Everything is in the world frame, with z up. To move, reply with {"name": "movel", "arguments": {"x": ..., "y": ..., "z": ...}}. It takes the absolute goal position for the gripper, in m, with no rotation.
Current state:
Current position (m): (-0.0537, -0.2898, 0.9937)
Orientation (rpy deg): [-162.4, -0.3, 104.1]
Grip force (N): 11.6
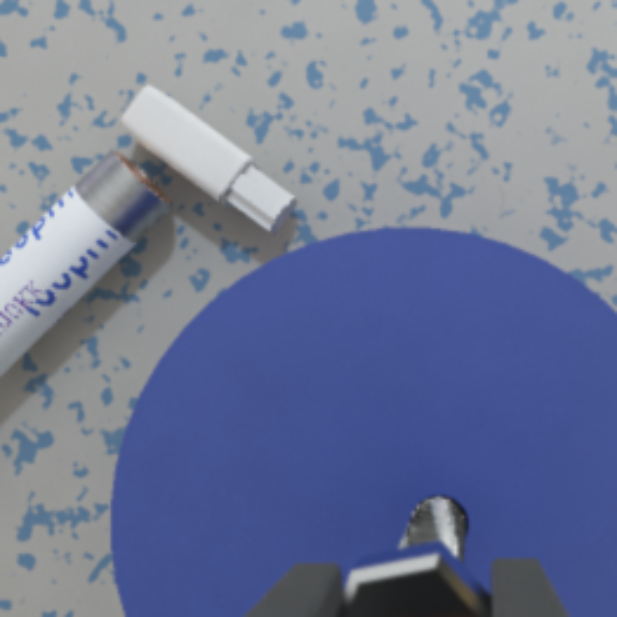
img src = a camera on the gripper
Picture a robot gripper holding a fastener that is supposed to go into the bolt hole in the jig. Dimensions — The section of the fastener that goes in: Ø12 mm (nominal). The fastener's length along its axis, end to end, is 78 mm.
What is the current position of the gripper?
(-0.0537, -0.2898, 0.9937)
